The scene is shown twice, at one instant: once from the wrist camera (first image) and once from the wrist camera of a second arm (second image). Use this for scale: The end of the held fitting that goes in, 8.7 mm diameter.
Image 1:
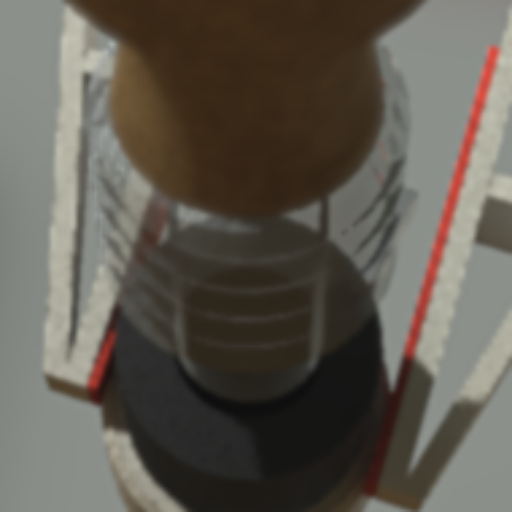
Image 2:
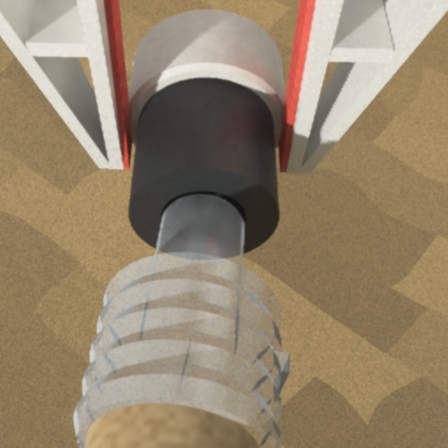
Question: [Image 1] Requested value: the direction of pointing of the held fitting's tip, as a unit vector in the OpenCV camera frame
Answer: [0.03, 0.65, 0.76]
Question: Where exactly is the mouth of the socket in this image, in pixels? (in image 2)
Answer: [203, 218]
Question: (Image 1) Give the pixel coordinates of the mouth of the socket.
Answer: [248, 341]
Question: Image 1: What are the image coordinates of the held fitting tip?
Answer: [249, 335]
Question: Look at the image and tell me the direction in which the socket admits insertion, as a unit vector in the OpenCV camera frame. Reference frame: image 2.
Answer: [0.04, -0.79, 0.62]
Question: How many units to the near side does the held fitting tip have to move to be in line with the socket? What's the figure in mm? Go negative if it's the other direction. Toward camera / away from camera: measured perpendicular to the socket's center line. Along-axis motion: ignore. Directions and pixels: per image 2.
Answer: -0.1
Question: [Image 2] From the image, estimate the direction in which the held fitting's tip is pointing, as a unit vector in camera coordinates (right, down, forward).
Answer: [0.11, -0.67, 0.74]
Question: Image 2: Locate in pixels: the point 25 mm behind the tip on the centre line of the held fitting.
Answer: [175, 442]
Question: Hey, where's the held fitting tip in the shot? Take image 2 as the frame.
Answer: [203, 224]
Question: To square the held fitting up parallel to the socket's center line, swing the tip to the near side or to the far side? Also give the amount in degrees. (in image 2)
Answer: near side, 10 deg
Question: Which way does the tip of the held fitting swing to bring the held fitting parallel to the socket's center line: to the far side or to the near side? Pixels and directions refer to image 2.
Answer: near side
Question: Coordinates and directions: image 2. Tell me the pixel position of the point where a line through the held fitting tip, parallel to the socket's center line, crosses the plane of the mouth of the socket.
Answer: [203, 217]
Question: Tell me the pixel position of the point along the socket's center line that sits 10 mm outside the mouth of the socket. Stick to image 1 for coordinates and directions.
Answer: [250, 290]
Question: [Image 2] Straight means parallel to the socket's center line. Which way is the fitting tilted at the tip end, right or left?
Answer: Right
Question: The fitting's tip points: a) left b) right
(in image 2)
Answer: b
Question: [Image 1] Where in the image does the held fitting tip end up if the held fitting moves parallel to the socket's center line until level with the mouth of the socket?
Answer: [249, 339]
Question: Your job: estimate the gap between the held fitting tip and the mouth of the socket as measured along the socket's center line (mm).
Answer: 0.9 mm
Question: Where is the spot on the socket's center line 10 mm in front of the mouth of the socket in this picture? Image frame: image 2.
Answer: [201, 299]
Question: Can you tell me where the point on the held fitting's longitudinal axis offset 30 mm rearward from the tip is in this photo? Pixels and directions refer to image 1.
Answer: [246, 49]
